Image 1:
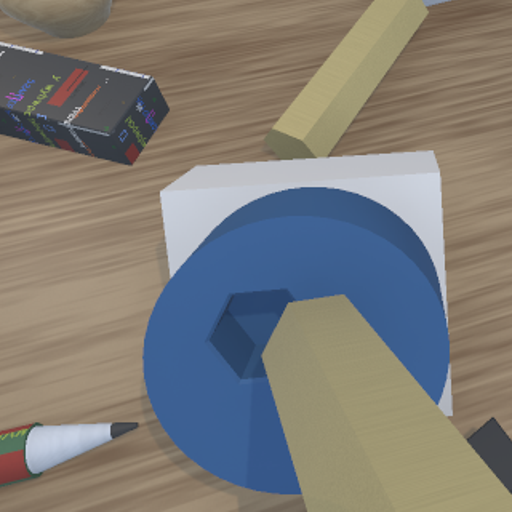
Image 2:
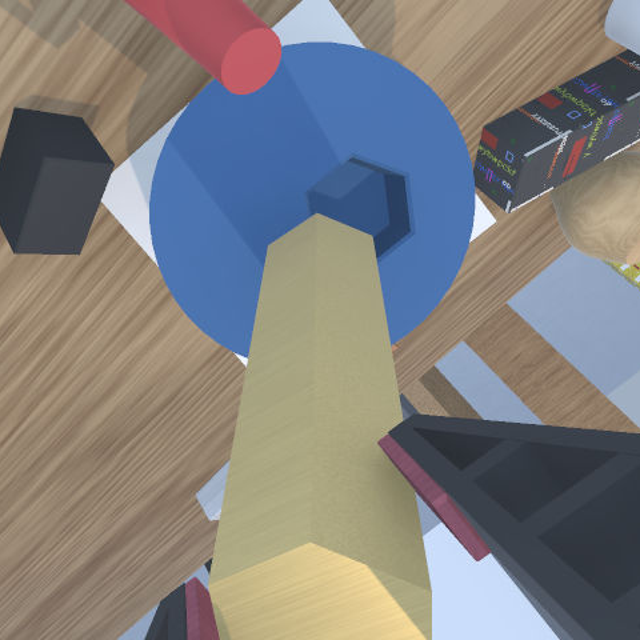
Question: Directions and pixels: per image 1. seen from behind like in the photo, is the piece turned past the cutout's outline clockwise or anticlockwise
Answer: clockwise

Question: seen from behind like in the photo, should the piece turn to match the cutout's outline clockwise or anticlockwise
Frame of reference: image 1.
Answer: anticlockwise

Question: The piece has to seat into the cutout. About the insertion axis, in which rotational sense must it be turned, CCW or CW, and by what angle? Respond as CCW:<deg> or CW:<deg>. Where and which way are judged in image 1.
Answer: CCW:2

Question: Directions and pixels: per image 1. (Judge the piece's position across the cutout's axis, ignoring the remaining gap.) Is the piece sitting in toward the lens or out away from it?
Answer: in

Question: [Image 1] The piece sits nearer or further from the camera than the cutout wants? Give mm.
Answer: Nearer, 8 mm.

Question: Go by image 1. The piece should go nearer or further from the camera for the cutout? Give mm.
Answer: Further, 8 mm.

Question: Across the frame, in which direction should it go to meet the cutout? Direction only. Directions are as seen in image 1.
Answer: left

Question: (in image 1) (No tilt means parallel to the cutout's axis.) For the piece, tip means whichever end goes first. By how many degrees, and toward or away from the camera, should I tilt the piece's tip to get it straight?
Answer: 12 degrees, toward the camera.

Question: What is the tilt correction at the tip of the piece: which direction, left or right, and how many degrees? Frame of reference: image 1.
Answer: Right, 14°
